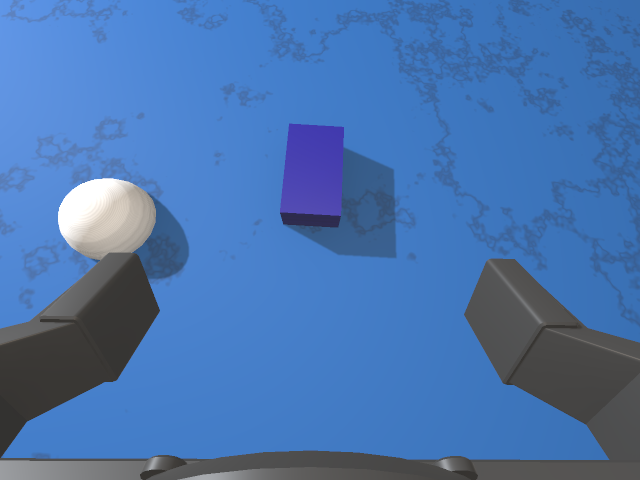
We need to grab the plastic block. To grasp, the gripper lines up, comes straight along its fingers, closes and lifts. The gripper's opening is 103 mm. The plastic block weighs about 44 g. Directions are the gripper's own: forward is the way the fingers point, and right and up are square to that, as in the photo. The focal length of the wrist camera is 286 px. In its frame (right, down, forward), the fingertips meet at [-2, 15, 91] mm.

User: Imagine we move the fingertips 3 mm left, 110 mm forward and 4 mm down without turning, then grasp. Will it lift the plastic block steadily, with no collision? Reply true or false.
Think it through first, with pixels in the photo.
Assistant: Open fingertips: [232, 175] and [390, 178]
Their height above the table: 14 mm
Way in: clear.
The fingers overlap it by 24 mm from their tips.
Width at the pads: 37 mm
Once gripped, the pads press on it head-on.
Weight: about 44 g
Center of mass: [313, 175]
The pads can hold that.
Answer: true

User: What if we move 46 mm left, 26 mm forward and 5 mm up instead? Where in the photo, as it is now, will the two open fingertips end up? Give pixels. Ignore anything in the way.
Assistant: [58, 225] and [328, 230]

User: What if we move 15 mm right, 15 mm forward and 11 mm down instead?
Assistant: [218, 280] and [484, 284]

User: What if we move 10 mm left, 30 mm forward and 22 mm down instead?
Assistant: [176, 277] and [406, 280]
